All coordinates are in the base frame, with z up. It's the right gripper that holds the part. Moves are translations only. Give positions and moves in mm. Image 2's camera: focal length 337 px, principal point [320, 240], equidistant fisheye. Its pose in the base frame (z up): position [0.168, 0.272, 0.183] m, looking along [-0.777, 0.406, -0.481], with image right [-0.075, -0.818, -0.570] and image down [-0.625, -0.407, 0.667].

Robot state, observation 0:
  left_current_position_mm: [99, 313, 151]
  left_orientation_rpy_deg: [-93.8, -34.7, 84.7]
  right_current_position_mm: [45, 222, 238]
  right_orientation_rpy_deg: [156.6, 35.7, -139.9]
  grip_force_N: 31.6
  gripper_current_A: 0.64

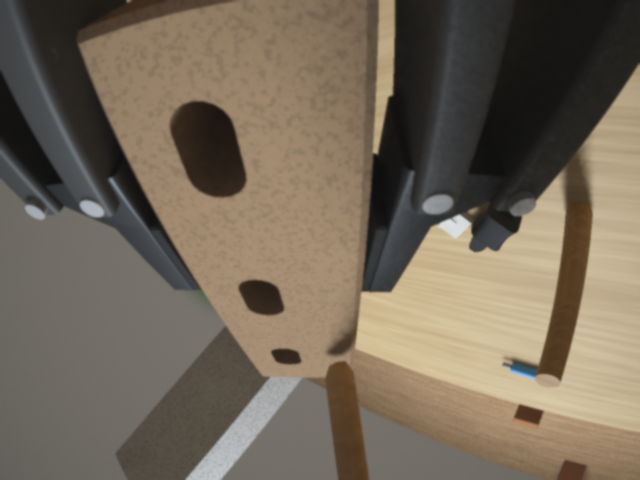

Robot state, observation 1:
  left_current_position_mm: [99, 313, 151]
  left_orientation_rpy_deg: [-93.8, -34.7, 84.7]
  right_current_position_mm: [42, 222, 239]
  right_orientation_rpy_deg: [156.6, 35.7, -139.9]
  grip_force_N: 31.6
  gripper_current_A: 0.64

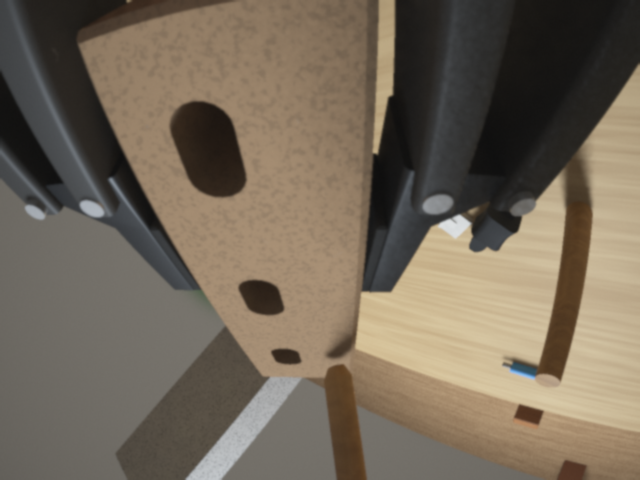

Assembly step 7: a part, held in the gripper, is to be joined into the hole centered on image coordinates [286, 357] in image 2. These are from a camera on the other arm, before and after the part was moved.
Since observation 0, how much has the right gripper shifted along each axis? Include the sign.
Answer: [-3, 0, 1]
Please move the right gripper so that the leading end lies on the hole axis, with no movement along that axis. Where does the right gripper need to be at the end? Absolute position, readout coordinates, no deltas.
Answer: [42, 236, 249]
